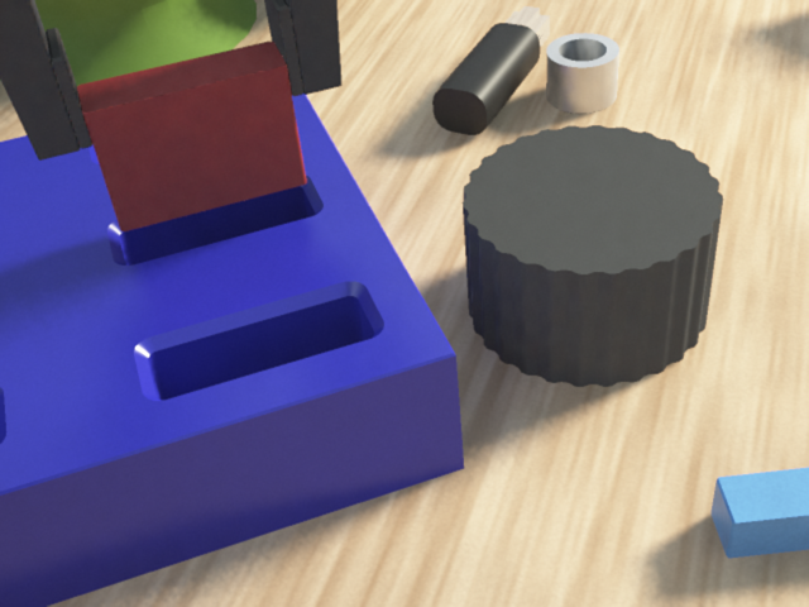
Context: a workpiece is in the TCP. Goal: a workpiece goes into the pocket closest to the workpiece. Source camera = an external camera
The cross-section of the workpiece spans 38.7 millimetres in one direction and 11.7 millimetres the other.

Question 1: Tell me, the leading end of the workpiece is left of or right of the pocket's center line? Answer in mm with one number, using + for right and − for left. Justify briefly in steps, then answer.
Lower end at (210,193), pocket at (215,217)
Gap along the axis ≈ 6.6 mm
Pushed straight in, it lands at (217,219)
Its miss has a component of 1.2 px right
Scale that way ≈ 4.8 px/mm
Offset = 1.2 / 4.8 = 0.2 mm
So: 0.2
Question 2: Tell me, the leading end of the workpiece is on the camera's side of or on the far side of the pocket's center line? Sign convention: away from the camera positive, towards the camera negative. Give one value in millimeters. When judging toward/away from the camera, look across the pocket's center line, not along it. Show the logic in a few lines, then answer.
Lower end at (210,193), pocket at (215,217)
Gap along the axis ≈ 6.6 mm
Pushed straight in, it lands at (217,219)
Its miss has a component of 1.8 px towards the camera
Scale that way ≈ 2.7 px/mm
Offset = 1.8 / 2.7 = 0.7 mm
So: -0.7
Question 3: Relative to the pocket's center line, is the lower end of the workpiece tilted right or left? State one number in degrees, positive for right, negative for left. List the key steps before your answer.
Lower end at (210,193)
20 mm back along its center line: (189,108)
If it were straight, that would be at (189,108)
The difference has a component of 0.3 px right
At about 5.22 px/mm, that's 0.3 / 5.22 = 0.1 mm
Its rear end leans asin(0.1 / 20) = 0° that way
So: 0
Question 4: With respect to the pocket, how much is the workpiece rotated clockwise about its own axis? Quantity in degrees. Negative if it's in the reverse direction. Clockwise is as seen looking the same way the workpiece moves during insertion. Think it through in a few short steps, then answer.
Across its lower end, its midline runs from (117,217) to (300,169)
Matched to the pocket, that would run from (117,217) to (300,169)
So it's rolled about 0°
So: 0
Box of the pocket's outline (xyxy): [115, 176, 316, 261]
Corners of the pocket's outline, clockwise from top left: (115,225), (299,176), (316,209), (124,261)
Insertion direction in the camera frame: [0.08, 0.75, 0.65]
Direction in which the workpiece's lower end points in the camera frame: [0.08, 0.76, 0.65]
